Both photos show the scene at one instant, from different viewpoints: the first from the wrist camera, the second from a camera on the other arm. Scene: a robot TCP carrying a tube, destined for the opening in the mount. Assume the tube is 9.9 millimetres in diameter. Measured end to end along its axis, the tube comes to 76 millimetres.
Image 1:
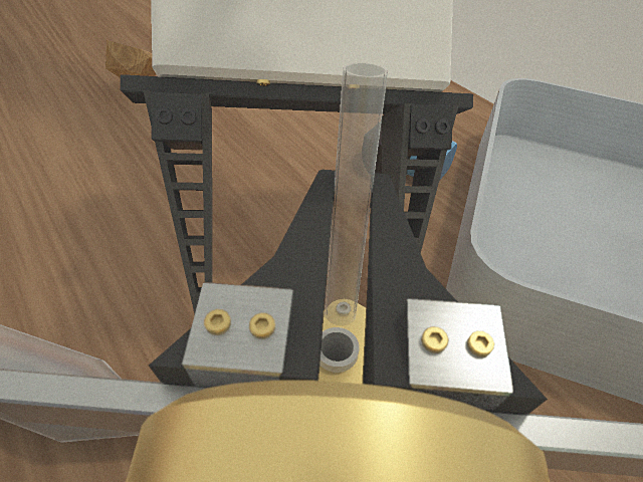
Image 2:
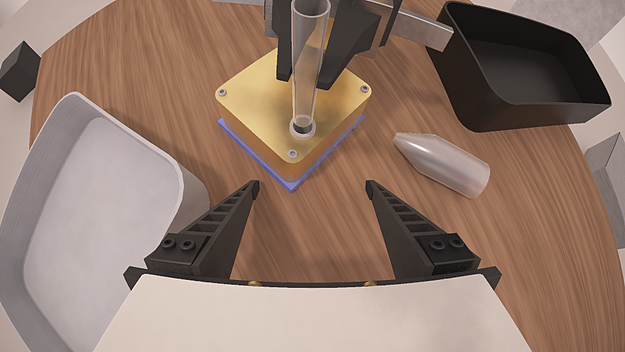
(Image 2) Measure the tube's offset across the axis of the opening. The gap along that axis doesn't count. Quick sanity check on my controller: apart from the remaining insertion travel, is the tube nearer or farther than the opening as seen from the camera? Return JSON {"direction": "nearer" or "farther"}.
{"direction": "nearer"}
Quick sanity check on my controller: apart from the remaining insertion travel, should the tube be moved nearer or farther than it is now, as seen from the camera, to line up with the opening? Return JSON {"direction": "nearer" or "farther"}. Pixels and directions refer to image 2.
{"direction": "farther"}
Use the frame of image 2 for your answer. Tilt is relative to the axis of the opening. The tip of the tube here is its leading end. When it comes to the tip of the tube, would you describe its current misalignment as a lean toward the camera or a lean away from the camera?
Away
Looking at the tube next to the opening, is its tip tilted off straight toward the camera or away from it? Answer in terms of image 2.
Its tip is tilted off away from the camera.
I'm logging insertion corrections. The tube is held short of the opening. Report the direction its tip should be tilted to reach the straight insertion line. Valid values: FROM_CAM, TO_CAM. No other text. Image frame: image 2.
TO_CAM
